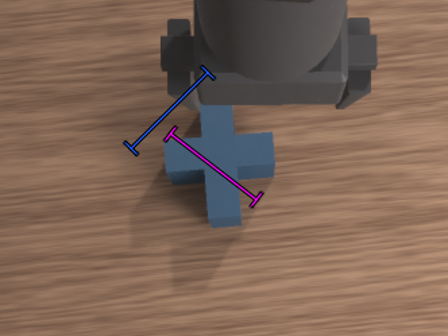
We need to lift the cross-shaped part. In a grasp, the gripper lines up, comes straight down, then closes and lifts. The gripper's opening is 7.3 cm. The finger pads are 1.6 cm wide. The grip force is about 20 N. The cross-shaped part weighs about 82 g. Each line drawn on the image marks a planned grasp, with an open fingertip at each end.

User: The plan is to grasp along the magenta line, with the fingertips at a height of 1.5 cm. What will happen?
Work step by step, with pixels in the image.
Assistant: Open fingertips: [170, 133] and [256, 199]
Way in: clear.
The fingers overlap it by 1.7 cm from their tips.
Width at the pads: 6.3 cm
Once gripped, the pads press on it about 20° from head-on.
Weight: about 82 g
Center of mass: [220, 159], 0.8 cm horizontally from the middle of where it's gripped
The pads can hold that.
Answer: It's held firmly, and lifts cleanly.
